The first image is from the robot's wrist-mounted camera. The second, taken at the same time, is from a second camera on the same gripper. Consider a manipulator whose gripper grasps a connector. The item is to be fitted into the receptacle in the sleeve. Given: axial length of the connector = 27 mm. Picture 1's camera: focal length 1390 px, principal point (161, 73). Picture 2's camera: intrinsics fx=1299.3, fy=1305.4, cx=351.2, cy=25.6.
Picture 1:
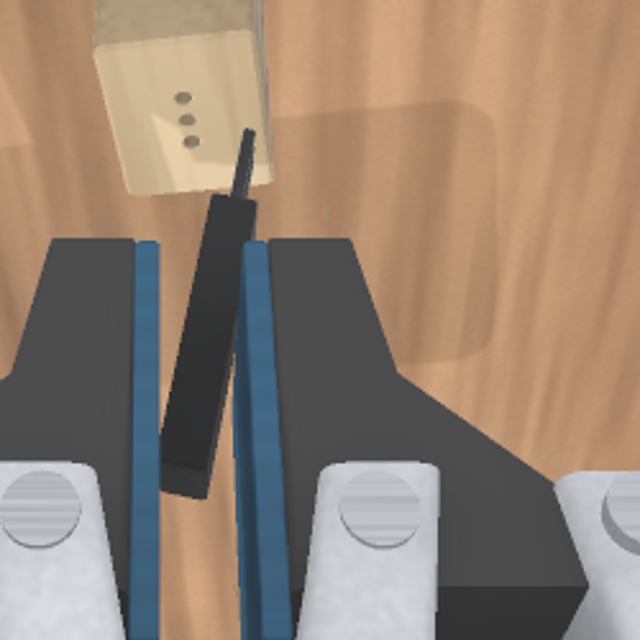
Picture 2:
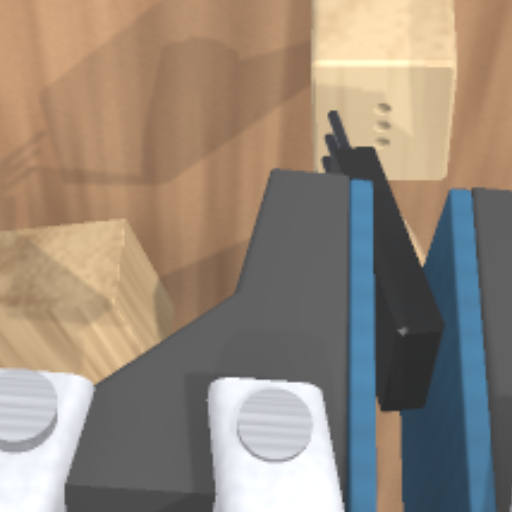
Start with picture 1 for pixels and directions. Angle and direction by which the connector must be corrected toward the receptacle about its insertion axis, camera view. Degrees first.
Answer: 8° counterclockwise
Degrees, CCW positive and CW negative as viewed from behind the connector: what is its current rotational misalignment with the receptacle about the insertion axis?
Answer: -8°
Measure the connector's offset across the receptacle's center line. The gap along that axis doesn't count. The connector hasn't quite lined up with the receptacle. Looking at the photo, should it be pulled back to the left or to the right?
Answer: It should be pulled back to the left.
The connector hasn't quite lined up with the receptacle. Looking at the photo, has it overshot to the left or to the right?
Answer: It has overshot to the right.
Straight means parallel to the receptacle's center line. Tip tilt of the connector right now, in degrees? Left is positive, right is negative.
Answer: -12°
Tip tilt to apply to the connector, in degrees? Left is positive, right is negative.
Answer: +12°
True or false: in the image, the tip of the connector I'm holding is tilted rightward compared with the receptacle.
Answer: True
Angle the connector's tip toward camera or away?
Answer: away
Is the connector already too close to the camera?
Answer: No
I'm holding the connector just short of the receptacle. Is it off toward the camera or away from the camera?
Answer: It's off away from the camera.
